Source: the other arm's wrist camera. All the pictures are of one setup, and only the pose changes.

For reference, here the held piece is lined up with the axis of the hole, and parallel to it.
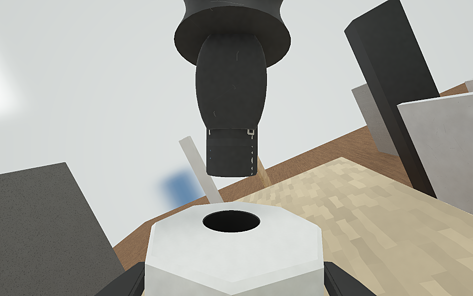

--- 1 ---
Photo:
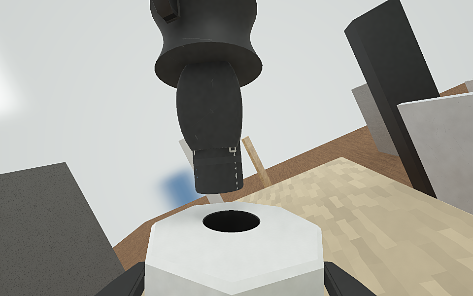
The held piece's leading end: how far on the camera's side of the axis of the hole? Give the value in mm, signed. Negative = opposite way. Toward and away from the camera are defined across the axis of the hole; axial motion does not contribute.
-5
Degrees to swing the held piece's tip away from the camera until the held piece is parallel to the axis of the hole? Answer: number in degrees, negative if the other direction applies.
2

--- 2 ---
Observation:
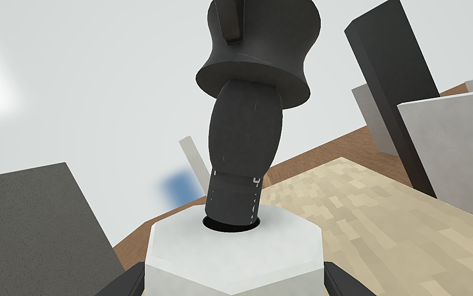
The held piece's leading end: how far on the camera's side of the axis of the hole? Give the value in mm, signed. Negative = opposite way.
2
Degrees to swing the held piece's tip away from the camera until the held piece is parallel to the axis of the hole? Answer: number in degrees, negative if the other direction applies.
3

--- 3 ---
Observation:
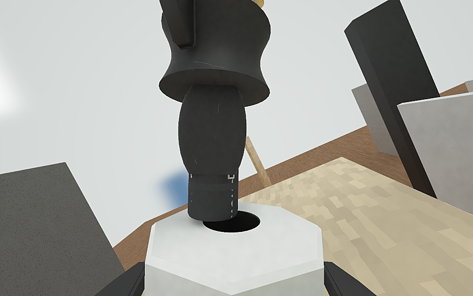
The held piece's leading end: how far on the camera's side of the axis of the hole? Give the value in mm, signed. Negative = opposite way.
-3
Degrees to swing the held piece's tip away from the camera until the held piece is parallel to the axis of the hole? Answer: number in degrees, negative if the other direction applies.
2

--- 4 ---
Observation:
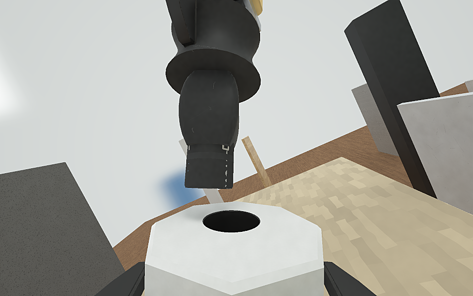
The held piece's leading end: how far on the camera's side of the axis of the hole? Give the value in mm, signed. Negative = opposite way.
-6
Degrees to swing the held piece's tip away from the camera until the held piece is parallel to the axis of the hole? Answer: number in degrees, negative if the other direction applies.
13

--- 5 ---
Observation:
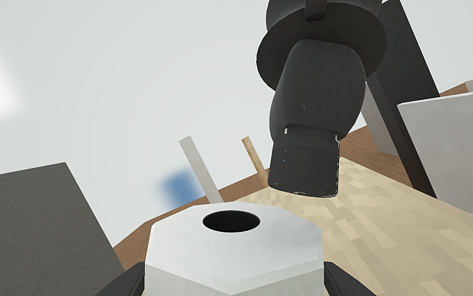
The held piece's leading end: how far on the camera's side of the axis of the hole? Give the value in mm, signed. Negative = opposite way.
15
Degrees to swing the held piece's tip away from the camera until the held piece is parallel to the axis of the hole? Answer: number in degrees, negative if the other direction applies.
19

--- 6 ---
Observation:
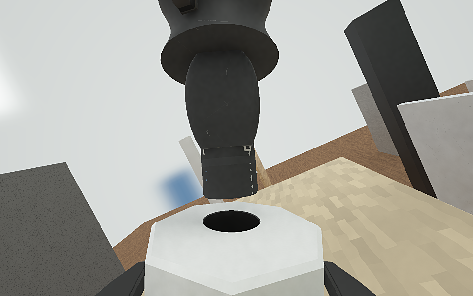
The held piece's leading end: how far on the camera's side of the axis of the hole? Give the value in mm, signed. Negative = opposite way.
5
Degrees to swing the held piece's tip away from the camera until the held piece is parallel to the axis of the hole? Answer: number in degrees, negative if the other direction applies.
4

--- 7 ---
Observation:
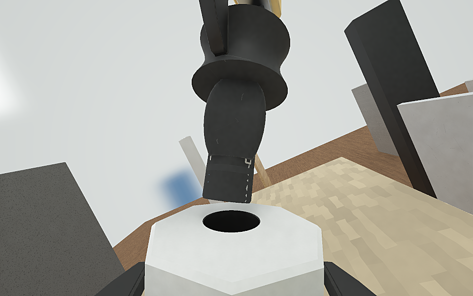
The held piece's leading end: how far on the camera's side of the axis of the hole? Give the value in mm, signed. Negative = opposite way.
-3
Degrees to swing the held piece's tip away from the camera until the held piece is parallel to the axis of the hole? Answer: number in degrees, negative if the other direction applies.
13
